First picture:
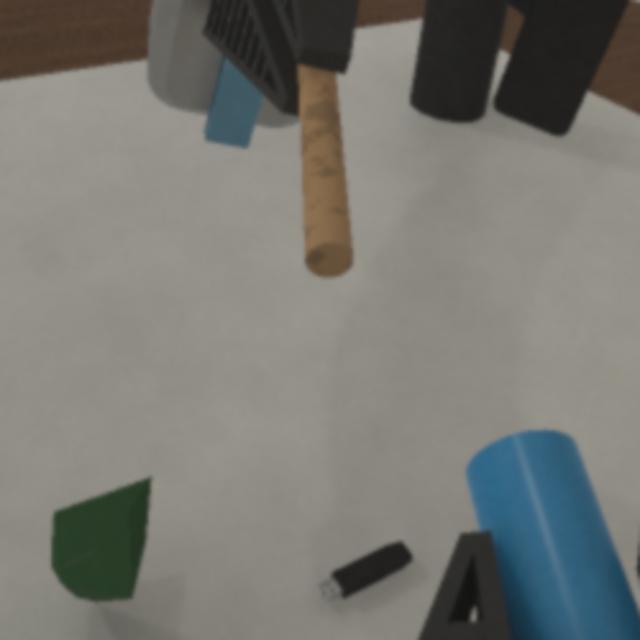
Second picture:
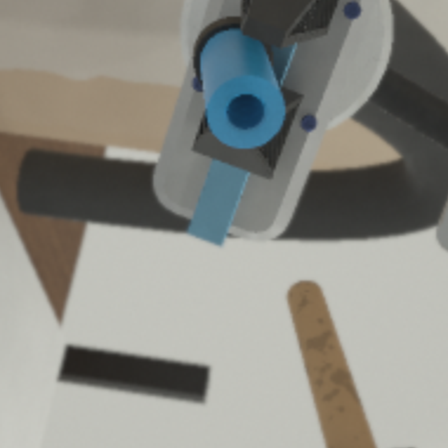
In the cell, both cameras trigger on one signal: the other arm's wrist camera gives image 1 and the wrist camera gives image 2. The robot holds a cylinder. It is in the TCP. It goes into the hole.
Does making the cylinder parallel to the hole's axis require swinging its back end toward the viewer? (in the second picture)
No
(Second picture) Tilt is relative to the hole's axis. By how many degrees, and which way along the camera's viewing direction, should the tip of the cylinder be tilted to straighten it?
4° toward the camera
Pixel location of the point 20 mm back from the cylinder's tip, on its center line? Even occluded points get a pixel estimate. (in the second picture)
x=325, y=363
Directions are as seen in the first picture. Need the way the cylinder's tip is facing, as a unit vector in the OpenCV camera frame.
[0.11, 0.69, -0.72]
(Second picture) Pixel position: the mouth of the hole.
x=245, y=113
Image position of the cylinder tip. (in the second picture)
x=304, y=295
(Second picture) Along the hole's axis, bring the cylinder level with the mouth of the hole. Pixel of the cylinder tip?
x=284, y=221
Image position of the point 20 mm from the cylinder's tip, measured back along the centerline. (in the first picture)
x=323, y=169
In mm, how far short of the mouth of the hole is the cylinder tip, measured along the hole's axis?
26.0 mm
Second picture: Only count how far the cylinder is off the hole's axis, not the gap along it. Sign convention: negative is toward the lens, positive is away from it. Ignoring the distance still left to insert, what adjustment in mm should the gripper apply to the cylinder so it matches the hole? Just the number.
-26.0
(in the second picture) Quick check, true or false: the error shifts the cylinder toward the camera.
False
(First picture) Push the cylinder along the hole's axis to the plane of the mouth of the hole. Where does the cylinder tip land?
x=355, y=420
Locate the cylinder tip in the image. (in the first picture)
x=329, y=260
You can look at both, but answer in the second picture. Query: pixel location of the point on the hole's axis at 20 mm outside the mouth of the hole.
x=257, y=158
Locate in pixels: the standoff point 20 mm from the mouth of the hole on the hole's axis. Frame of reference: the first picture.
x=484, y=344
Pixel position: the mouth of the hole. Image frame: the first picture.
x=521, y=463
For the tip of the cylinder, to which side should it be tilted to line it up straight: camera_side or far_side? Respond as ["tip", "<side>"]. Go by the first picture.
["tip", "far_side"]
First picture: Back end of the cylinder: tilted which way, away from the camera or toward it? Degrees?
Away from the camera, 2°
